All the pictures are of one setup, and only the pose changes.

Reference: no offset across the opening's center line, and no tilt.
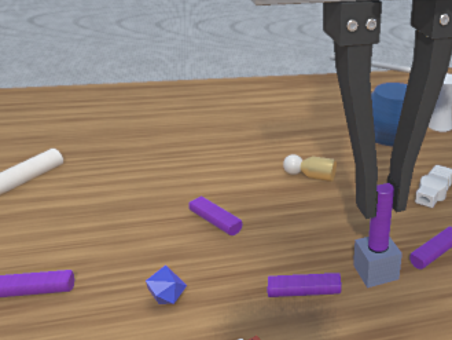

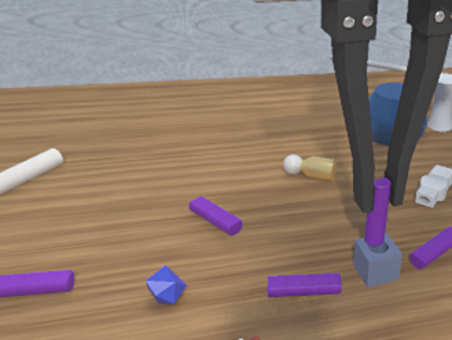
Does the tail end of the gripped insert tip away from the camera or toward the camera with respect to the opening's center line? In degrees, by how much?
away, 2°
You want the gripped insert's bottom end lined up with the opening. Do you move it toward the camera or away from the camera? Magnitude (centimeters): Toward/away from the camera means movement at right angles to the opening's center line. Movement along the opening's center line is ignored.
toward, 0.44 cm
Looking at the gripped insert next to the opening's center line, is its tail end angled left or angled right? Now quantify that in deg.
right, 1°
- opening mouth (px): (378, 246)
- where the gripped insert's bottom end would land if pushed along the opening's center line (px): (374, 241)

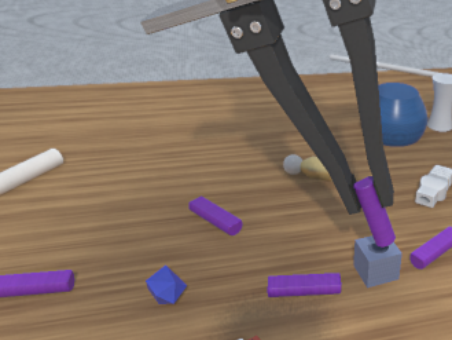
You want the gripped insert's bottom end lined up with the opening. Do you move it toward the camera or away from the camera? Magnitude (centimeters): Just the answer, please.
away, 0.73 cm
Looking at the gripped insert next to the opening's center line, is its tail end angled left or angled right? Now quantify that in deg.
left, 20°
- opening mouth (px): (378, 246)
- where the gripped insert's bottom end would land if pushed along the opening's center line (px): (384, 256)
